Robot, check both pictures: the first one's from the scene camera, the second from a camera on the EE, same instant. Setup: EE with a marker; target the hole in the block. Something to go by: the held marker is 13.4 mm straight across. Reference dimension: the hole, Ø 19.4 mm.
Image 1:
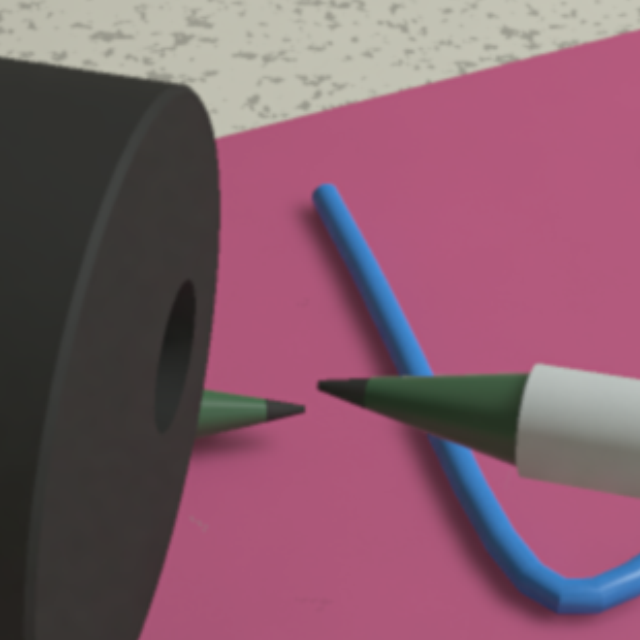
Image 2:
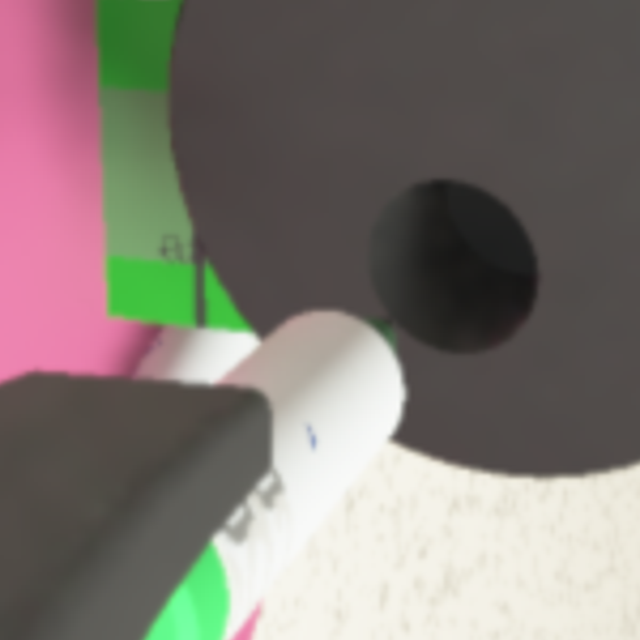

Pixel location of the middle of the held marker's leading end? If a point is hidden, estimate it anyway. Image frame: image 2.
[388, 325]

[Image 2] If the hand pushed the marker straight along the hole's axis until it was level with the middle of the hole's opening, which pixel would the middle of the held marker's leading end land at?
[441, 272]

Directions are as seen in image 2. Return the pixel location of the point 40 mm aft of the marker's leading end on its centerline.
[290, 426]

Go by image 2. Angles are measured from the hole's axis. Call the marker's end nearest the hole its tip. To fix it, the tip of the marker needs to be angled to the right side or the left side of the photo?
It needs to be angled to the right side.

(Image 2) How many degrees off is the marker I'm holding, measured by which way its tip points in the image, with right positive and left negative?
-7°

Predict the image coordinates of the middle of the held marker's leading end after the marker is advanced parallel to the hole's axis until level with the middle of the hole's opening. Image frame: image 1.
[177, 359]

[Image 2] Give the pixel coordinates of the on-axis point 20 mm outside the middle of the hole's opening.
[392, 325]

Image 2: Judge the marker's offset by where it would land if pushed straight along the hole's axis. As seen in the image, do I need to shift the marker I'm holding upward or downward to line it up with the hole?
upward

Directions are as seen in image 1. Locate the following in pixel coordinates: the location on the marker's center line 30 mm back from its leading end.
[561, 426]

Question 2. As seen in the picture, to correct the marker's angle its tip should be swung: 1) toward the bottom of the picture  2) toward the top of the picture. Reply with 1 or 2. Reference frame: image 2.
2

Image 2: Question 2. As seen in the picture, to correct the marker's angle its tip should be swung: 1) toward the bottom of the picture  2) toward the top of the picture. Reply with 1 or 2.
2

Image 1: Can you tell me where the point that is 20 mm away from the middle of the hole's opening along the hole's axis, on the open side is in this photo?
[334, 385]

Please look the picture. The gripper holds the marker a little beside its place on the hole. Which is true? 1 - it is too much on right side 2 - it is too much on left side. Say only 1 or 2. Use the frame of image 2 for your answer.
2

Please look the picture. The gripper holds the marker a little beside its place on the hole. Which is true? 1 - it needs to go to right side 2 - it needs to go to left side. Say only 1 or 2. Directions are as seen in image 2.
1

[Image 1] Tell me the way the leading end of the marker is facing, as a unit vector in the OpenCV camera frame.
[-0.93, -0.12, 0.35]

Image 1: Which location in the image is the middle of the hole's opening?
[175, 356]

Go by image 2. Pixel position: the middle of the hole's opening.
[451, 266]

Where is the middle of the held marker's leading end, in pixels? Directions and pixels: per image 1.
[318, 385]

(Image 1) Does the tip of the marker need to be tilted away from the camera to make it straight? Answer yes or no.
no

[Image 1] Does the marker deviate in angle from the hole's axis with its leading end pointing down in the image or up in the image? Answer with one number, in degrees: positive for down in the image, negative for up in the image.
1

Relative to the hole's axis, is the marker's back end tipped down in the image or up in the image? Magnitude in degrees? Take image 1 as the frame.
up, 1°
